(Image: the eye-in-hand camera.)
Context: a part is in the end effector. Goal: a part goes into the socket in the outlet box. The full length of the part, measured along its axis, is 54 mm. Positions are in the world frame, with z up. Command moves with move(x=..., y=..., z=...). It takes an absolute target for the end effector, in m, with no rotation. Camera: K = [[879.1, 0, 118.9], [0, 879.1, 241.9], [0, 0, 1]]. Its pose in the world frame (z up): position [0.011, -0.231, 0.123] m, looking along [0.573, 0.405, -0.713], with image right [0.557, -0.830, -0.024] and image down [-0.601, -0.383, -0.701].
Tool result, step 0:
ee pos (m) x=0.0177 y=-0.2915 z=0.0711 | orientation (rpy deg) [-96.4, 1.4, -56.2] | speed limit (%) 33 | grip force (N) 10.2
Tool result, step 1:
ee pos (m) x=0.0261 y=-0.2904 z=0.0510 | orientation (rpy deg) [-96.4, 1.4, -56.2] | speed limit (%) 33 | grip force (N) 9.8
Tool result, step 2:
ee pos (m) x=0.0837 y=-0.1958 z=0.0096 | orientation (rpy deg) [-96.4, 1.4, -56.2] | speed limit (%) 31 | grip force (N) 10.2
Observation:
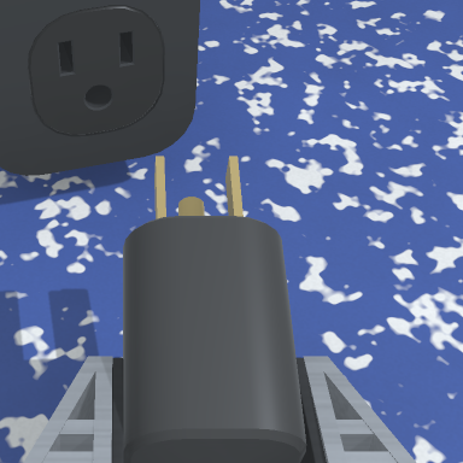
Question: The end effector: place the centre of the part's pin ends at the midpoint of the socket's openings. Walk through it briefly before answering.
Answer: Now at x=0.0837 y=-0.1958 z=0.0096
Move by x=0.0191 y=0.0343 z=-0.0002
x: 0.0837 + 0.0191 = 0.1028
y: -0.1958 + 0.0343 = -0.1615
z: 0.0096 - 0.0002 = 0.0094
Answer: move(x=0.1028, y=-0.1615, z=0.0094)
